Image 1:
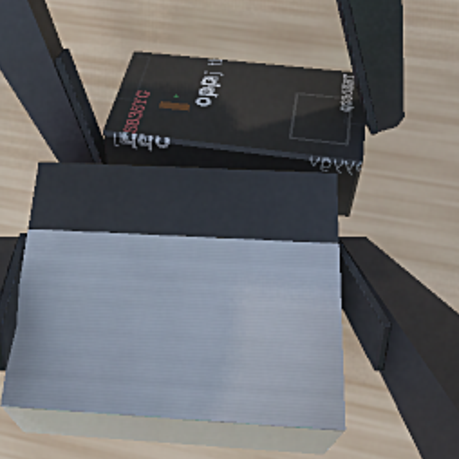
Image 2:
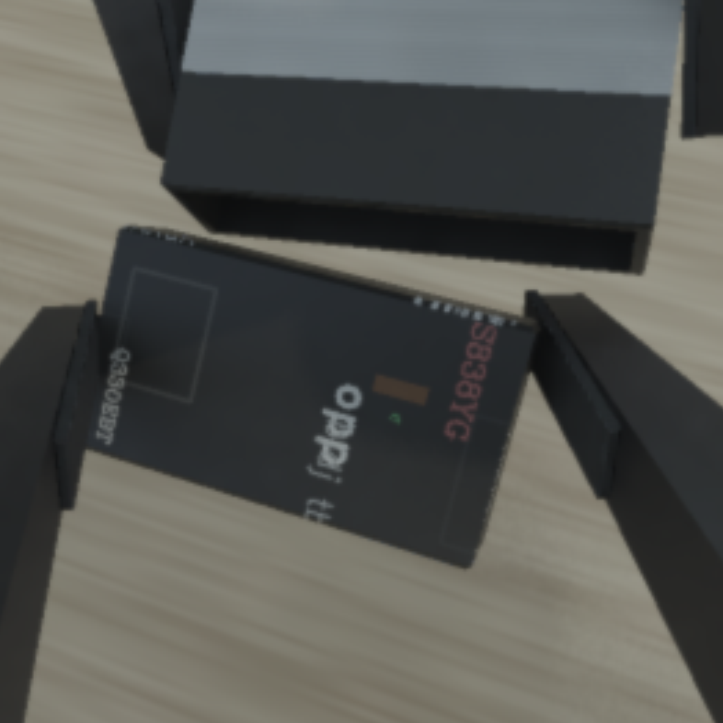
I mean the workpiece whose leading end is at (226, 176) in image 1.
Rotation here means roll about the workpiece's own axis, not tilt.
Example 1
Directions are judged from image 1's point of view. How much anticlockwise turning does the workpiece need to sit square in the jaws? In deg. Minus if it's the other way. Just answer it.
18

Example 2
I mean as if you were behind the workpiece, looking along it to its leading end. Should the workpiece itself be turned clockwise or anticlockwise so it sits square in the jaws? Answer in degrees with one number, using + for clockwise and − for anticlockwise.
18

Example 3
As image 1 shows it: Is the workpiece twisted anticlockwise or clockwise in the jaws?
clockwise

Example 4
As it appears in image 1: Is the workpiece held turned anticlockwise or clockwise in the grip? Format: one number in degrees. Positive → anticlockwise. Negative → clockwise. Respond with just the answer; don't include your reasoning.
-18
